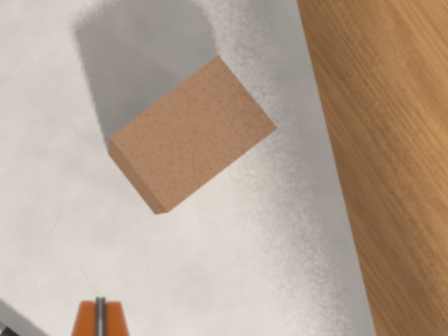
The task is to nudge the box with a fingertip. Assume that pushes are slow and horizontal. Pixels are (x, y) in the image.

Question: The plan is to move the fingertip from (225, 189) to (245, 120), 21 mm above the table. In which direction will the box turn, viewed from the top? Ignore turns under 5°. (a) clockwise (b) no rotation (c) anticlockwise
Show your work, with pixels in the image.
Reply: In the image, it goes mostly up.
The center of mass is at (183, 142).
The push's line passes right of the center of mass.
Pushing up, right of the center of mass, turns it counterclockwise.
Answer: c
